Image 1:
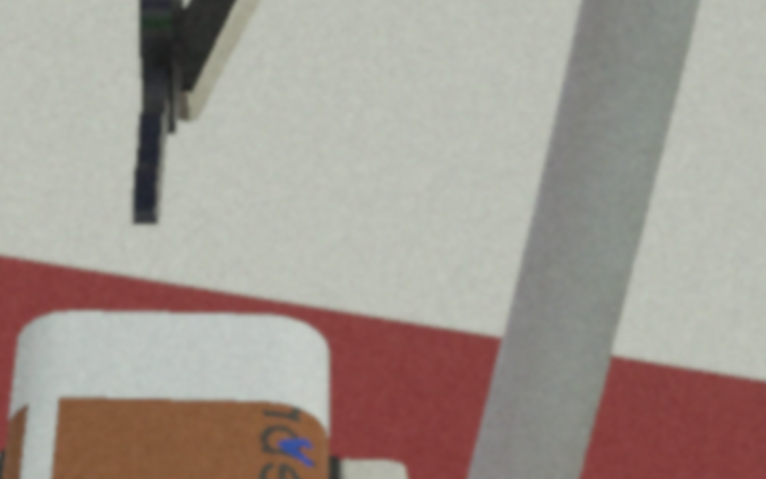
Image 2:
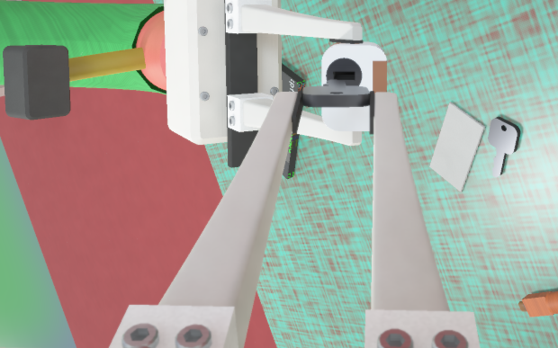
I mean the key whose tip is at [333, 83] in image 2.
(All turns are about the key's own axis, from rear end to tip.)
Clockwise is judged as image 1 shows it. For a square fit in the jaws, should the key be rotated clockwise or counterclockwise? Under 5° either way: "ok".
ok
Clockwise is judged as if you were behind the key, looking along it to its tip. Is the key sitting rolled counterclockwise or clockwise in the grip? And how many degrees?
0°
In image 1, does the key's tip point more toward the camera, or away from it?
Toward
